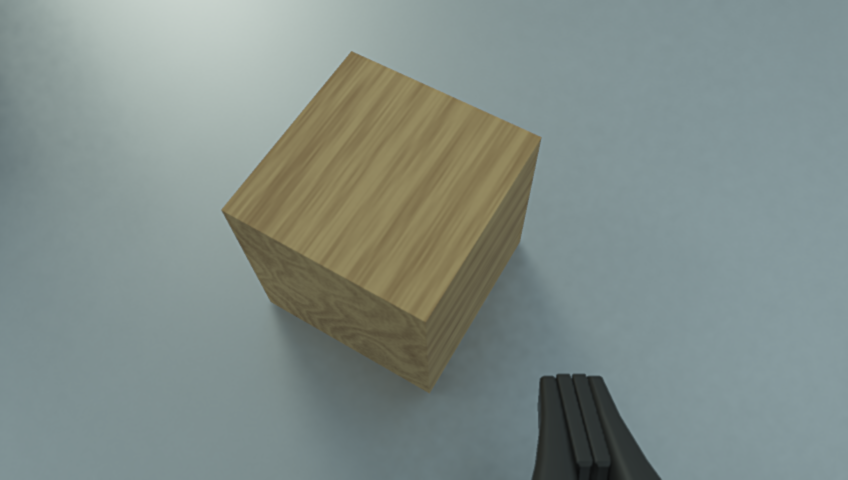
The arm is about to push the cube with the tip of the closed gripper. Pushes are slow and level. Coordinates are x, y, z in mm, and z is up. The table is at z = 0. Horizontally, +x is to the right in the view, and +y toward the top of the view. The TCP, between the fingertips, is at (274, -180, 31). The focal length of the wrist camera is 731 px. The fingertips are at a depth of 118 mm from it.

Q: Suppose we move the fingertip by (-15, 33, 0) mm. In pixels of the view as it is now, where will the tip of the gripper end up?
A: (470, 212)

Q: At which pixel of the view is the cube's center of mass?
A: (391, 228)

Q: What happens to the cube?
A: It slides, and turns counterclockwise by about 15° (seen from above).

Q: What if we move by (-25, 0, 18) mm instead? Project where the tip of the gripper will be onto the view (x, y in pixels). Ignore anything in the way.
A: (410, 354)

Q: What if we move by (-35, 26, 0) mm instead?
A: (361, 249)

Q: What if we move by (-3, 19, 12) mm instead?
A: (553, 249)

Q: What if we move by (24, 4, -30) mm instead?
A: (666, 410)

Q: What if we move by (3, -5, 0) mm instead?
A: (590, 417)

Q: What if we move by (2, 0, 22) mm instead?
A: (609, 345)
